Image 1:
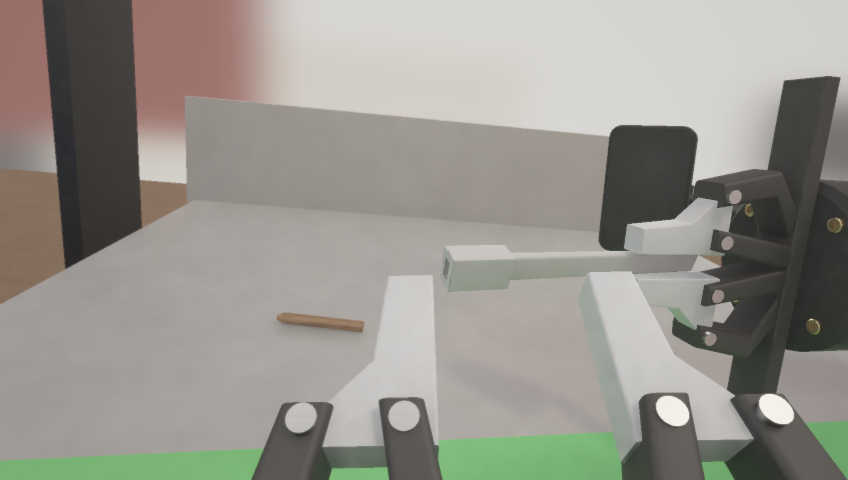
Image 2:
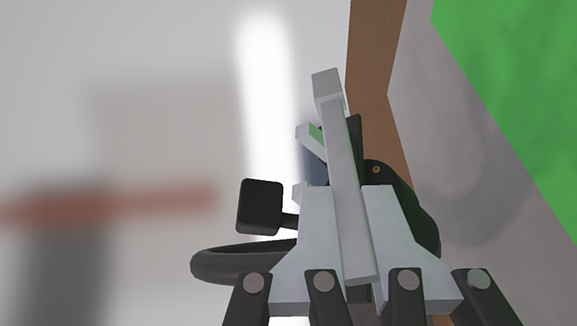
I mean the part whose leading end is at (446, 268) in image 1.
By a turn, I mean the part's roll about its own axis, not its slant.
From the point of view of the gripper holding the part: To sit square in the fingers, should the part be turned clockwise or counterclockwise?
Clockwise
